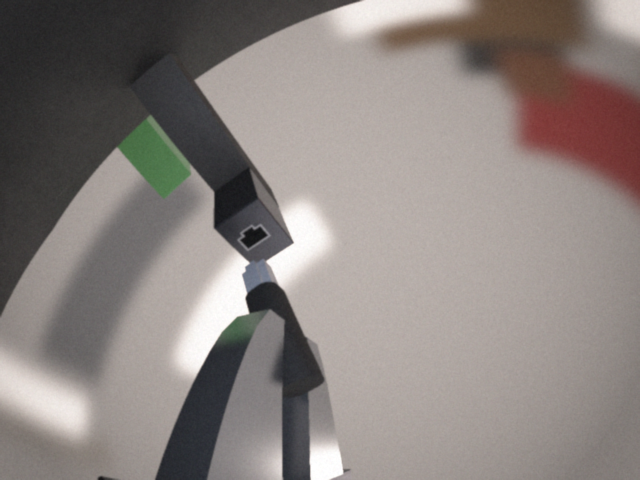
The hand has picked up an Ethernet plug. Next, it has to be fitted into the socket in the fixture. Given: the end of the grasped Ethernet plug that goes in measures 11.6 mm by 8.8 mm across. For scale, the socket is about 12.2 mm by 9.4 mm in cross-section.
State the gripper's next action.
Tilt the Ethernet plug's rear end 3.5° to the left, pivoting on its leading end. Move the Ethernet plug 0.0022 m to the right and 0.0033 m toward the viewer. Then slide it straight in.

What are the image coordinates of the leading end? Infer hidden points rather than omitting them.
(256,270)

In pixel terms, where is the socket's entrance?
(253,237)

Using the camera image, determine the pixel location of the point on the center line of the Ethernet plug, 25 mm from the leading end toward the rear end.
(272,315)

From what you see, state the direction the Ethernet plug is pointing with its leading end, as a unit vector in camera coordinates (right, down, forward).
[-0.40, -0.57, 0.72]

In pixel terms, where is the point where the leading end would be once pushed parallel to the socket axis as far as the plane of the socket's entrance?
(250,244)

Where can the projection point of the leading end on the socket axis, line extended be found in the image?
(260,263)

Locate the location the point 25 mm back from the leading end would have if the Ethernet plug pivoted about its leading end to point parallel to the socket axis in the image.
(268,316)
